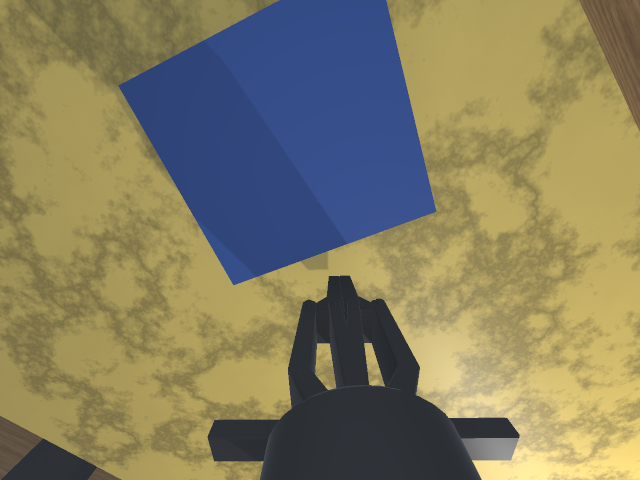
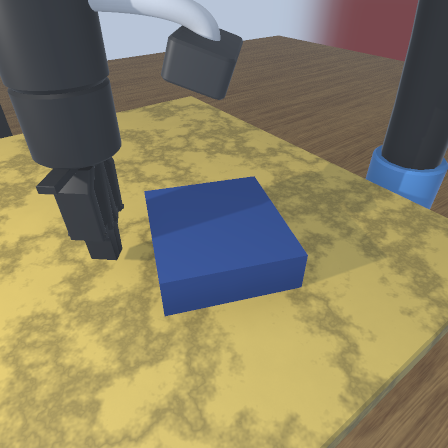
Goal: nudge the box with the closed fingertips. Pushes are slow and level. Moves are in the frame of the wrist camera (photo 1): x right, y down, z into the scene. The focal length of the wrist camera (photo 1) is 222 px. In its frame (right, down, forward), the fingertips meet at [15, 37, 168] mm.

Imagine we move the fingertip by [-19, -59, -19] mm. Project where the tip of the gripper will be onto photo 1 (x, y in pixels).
[313, 208]

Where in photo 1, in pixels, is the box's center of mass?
[293, 155]

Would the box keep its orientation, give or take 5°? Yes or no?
Yes
